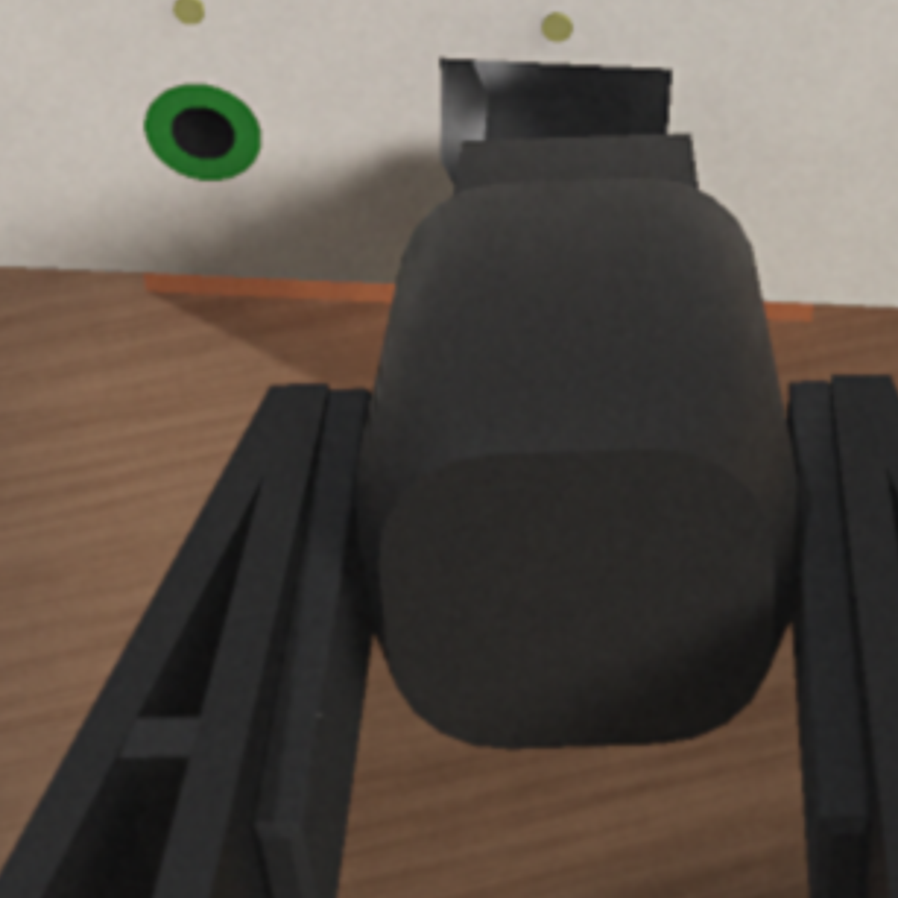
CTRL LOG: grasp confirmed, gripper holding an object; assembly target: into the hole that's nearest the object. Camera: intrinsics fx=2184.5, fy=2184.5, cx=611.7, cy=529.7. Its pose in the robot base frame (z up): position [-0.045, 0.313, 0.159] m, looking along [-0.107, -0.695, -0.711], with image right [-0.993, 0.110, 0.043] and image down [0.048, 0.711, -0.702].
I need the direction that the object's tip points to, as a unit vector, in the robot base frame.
[-0.11, -0.95, -0.30]
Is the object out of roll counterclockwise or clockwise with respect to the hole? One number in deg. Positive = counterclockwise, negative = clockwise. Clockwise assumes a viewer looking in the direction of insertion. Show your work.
Across its tip, its midline runs from [468, 236] to [693, 229]
Matched to the hole, that would run from [468, 228] to [692, 237]
So it's rolled about 4° counterclockwise
So: 4
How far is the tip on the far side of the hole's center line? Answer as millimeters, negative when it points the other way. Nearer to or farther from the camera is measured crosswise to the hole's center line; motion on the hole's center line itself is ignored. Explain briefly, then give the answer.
Tip at [580, 232], hole at [553, 149]
Gap along the axis ≈ 6.3 mm
Pushed straight in, it lands at [583, 175]
Its miss has a component of 24.3 px away from the camera
Scale that way ≈ 12.18 px/mm
Offset = 24.3 / 12.18 = 2.0 mm
So: 2.0
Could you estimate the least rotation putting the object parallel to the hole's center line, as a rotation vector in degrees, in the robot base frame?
[-18, 2, -1]
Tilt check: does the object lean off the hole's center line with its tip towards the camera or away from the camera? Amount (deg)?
Away, 18°
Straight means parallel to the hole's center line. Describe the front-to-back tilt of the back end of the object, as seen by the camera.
Leaning toward the camera
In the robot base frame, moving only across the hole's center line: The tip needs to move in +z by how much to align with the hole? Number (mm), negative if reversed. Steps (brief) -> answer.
Move right ≈ -2.1 mm, along [-0.99, 0.13, -0.02]
Move away from the camera ≈ -2.0 mm, along [0.02, 0.00, -1.00]
z: -2.1 × -0.02 + -2.0 × -1.0 = 2.0 mm
So: 2.0
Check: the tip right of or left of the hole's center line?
Right
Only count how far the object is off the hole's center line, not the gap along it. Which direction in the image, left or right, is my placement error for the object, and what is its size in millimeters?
Right, 2.1 mm
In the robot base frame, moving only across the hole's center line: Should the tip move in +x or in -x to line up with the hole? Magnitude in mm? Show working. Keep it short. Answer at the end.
Move right ≈ -2.1 mm, along [-0.99, 0.13, -0.02]
Move away from the camera ≈ -2.0 mm, along [0.02, 0.00, -1.00]
x: -2.1 × -0.99 + -2.0 × 0.02 = 2.0 mm
So: +x, 2.0 mm
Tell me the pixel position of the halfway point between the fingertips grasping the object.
[582, 451]
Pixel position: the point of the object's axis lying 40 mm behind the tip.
[578, 511]
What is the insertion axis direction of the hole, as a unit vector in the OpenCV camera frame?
[0.02, -0.71, 0.70]
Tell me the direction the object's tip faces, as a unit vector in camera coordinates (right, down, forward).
[-0.01, -0.47, 0.89]
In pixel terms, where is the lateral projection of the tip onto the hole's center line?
[550, 206]
